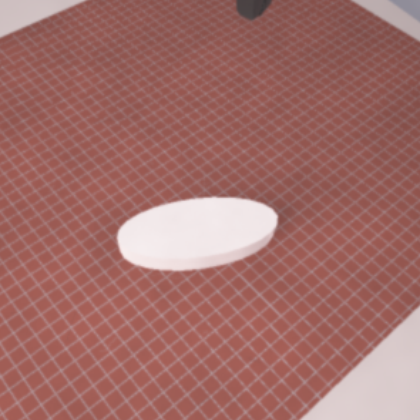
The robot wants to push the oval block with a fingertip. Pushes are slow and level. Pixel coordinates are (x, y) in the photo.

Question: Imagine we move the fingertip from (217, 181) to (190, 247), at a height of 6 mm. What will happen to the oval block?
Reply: It slides along with almost no turn.
